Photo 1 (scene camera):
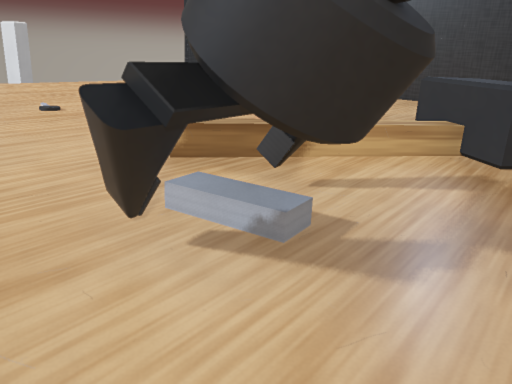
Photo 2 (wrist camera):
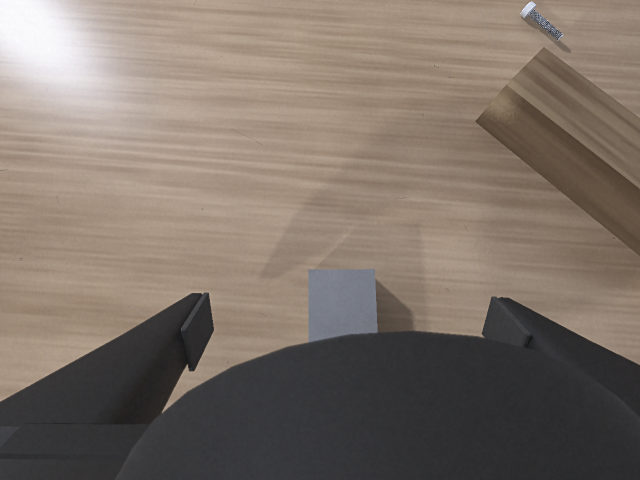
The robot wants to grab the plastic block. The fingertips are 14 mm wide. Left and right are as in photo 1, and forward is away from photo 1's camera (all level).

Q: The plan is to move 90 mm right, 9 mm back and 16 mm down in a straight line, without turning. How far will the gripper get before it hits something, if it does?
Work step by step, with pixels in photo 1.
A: Path of the gripper's tip: (209, 175) to (419, 225)
Height above the table: 14 mm to -2 mm
After 59 mm, a finger hits the table at (389, 195).
Answer: About 59 mm
